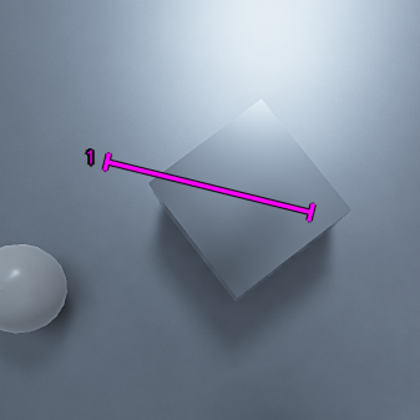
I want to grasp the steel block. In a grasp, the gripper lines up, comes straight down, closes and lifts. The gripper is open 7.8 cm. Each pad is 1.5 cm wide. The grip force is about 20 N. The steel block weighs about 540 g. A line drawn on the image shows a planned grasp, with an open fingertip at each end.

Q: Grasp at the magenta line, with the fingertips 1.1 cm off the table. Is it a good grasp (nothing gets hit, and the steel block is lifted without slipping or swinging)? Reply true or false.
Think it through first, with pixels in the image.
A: Open fingertips: [106, 161] and [311, 212]
Way in: a finger hits the steel block at [329, 224].
Answer: false
